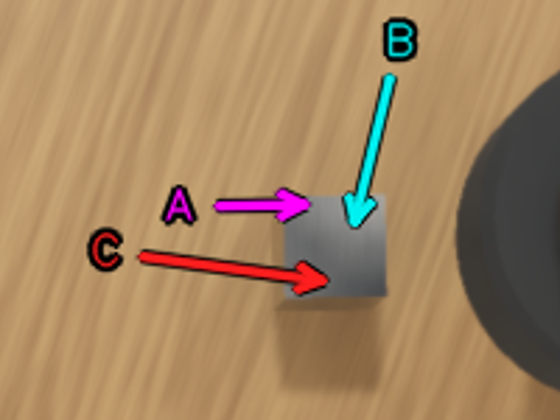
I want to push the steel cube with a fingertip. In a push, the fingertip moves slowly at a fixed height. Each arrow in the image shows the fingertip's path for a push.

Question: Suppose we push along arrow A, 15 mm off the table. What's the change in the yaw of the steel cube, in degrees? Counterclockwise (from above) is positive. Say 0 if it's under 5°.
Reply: -21
